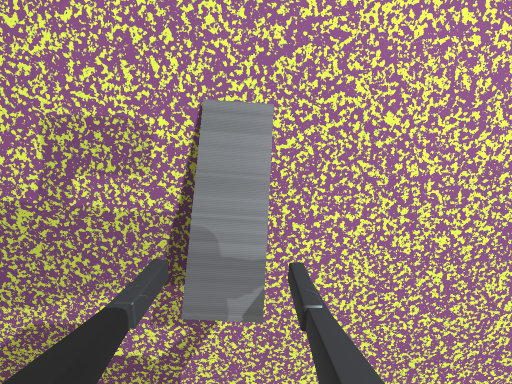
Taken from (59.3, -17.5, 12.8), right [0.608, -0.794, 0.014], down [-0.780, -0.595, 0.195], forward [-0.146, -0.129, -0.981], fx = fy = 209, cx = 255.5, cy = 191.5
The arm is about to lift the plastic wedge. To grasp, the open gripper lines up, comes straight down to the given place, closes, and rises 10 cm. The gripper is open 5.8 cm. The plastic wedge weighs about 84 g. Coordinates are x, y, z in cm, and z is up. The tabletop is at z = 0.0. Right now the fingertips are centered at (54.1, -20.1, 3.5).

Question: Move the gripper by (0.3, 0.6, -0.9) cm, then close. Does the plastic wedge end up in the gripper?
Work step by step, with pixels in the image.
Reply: Open fingertips: (168, 248) and (279, 251)
Their height above the table: 2.6 cm
Way in: clear.
The fingers overlap it by 0.6 cm from their tips.
Width at the pads: 3.9 cm
Once gripped, the pads press on it head-on.
Weight: about 84 g
Center of mass: (231, 226), 0.9 cm horizontally from the middle of where it's gripped
The pads can hold that.
Answer: Yes.
